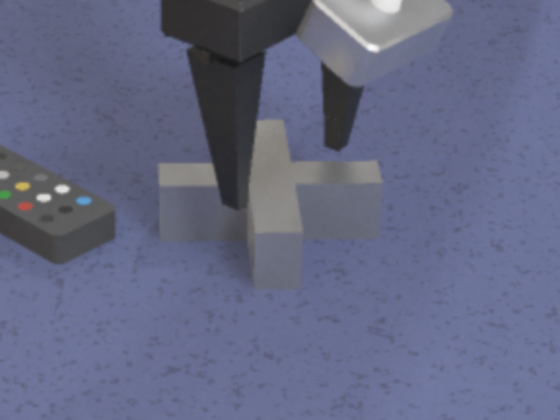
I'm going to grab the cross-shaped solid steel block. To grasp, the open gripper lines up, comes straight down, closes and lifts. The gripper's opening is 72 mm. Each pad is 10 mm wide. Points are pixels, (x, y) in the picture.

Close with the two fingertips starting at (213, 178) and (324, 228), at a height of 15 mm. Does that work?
Yes
